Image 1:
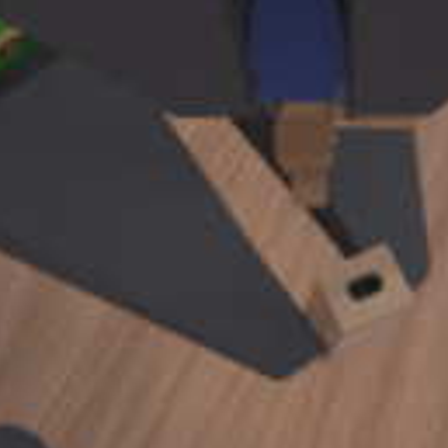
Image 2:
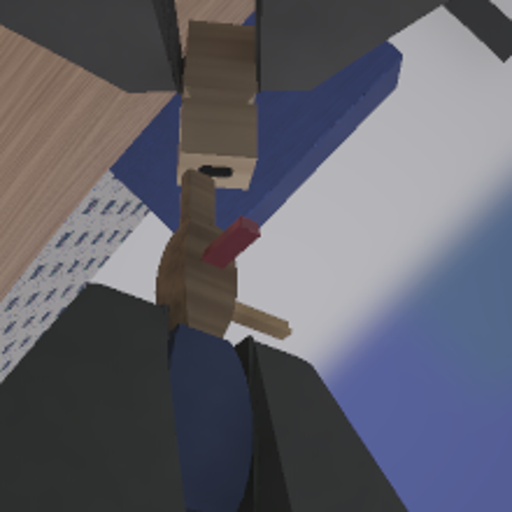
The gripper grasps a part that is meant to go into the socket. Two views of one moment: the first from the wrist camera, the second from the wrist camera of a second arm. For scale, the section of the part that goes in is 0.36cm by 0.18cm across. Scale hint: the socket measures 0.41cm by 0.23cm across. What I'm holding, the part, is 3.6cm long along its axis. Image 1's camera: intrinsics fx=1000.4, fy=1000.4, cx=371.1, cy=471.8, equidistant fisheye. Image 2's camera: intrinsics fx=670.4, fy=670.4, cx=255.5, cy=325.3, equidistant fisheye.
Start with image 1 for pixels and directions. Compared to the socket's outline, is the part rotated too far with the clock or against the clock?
with
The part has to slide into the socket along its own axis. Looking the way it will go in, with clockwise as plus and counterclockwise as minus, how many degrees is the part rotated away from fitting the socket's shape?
+28°
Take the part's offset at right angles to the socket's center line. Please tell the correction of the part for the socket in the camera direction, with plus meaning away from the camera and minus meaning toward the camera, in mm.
-5 mm
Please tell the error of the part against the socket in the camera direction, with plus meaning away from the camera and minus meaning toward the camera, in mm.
+5 mm
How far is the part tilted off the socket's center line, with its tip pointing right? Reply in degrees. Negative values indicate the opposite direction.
+10
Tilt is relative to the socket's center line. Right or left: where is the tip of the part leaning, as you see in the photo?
right
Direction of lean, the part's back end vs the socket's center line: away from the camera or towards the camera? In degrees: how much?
away, 9°
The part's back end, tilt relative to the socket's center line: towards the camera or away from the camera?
away
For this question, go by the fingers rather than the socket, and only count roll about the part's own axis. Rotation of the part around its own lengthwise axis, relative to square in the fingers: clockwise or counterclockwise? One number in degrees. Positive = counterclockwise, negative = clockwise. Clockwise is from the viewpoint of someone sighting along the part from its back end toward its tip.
0
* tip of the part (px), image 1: x=310, y=200
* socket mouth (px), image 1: x=365, y=286
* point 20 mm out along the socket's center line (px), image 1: x=393, y=234
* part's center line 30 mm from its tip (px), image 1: x=297, y=15
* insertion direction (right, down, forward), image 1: [-0.14, 0.07, 0.99]
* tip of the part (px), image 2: x=198, y=178
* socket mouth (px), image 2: x=215, y=171
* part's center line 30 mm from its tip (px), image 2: x=194, y=449
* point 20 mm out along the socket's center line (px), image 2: x=212, y=325
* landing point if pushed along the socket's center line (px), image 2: x=201, y=122
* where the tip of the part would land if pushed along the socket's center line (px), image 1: x=305, y=221
